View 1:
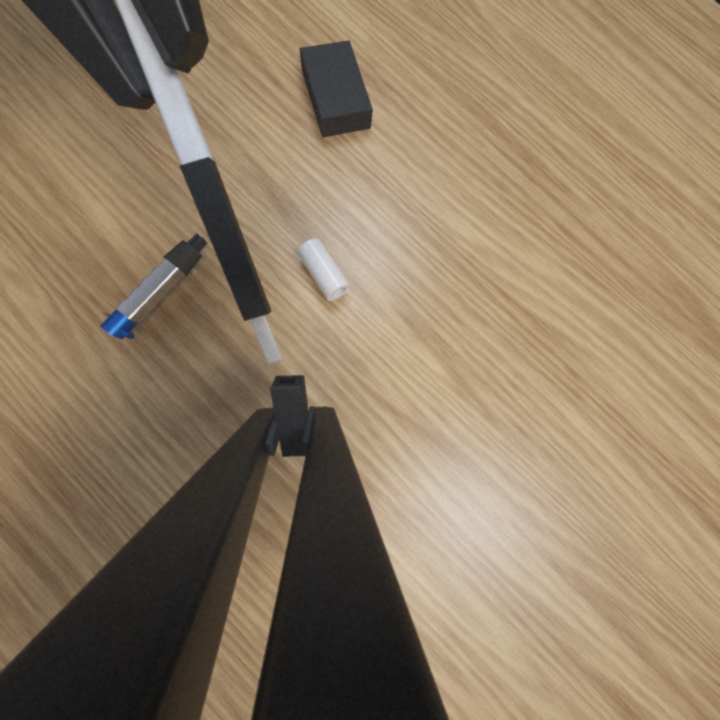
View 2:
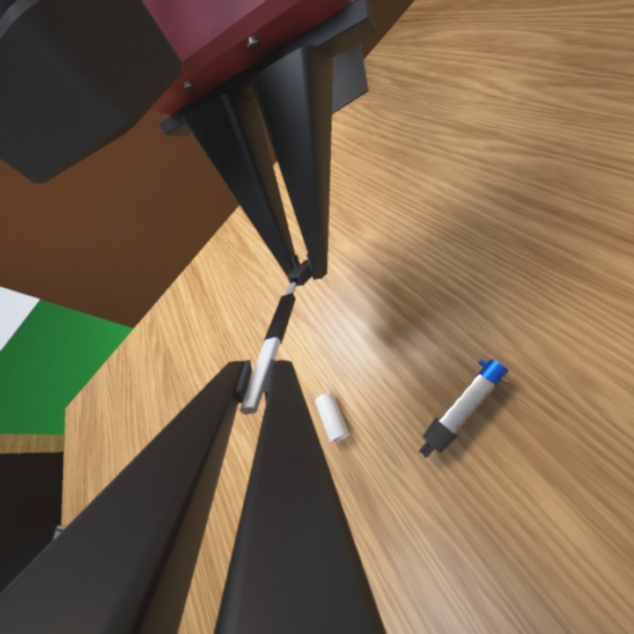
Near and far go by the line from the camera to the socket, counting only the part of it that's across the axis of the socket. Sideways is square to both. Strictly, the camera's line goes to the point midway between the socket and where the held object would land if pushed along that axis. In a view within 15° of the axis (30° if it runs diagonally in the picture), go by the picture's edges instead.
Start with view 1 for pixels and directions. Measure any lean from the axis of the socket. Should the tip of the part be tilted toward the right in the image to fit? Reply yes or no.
no

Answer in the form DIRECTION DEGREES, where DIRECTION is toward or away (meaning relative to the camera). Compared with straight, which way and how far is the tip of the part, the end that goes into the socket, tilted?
toward 11

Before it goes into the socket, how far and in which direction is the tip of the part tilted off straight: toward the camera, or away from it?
11° toward the camera

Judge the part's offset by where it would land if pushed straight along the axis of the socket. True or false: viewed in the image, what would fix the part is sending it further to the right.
True

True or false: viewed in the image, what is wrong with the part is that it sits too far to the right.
False
